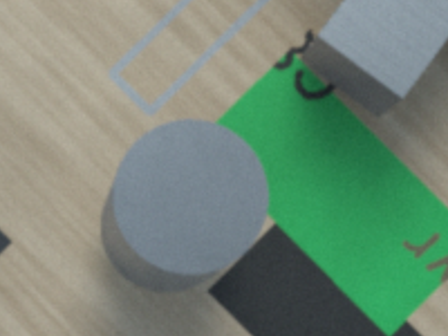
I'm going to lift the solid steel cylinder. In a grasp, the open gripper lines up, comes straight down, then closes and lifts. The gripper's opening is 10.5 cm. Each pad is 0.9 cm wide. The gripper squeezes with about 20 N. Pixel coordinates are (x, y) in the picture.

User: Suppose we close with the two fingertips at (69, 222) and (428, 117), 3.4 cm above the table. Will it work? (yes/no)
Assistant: yes
